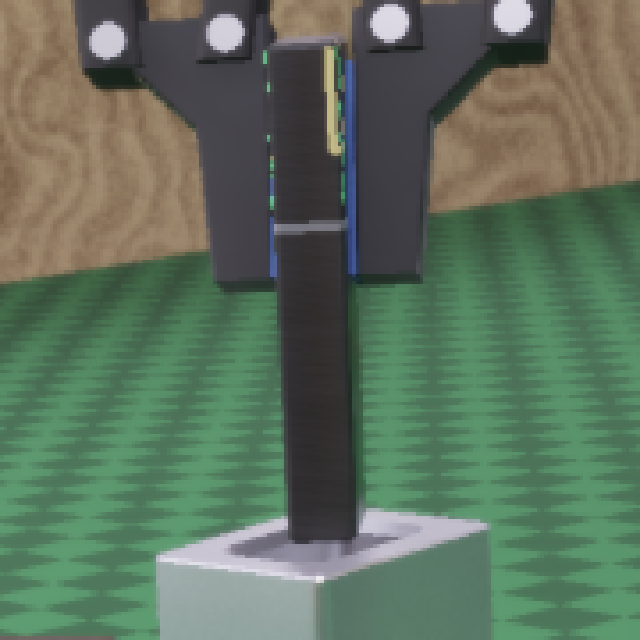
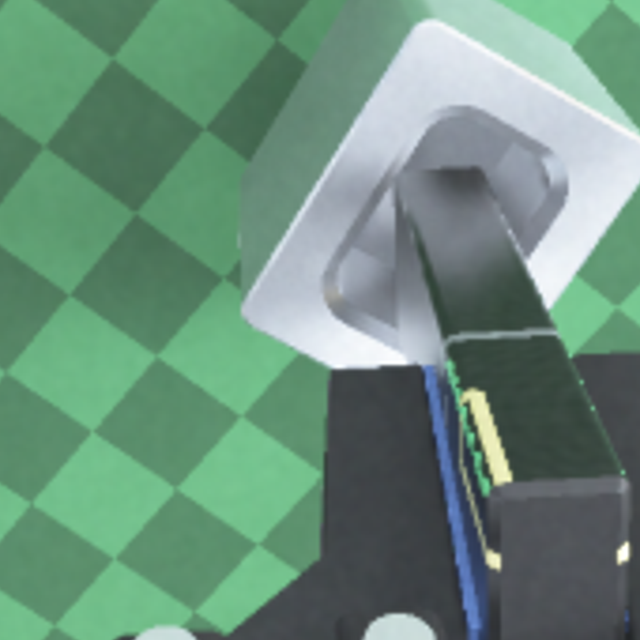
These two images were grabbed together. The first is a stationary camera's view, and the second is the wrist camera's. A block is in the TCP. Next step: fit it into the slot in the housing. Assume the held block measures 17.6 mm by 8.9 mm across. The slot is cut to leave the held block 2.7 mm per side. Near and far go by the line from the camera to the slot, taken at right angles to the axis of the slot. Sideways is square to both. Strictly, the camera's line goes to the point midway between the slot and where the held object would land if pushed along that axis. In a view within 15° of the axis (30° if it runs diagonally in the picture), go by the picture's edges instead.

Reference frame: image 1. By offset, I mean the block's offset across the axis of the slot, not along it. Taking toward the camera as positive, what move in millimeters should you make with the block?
0.8 mm
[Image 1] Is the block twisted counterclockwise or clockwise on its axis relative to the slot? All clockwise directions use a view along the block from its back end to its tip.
Counterclockwise
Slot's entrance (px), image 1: [323, 539]
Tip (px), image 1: [328, 529]
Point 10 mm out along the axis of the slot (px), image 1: [319, 463]
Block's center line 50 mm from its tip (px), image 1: [311, 142]
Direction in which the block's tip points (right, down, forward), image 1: [0.07, 0.97, 0.21]
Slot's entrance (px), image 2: [443, 237]
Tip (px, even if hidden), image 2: [439, 249]
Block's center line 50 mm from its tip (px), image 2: [524, 502]
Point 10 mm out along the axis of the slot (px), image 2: [456, 274]
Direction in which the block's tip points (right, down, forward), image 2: [0.00, -0.40, 0.92]
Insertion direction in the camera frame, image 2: [0.00, -0.40, 0.92]
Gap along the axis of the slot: 1.1 mm
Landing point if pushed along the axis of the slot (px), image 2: [437, 245]
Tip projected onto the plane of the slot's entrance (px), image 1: [328, 537]
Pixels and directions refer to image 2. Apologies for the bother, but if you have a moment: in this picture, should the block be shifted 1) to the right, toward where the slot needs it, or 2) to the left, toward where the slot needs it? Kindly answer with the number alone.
1
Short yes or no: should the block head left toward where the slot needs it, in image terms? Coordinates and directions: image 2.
No
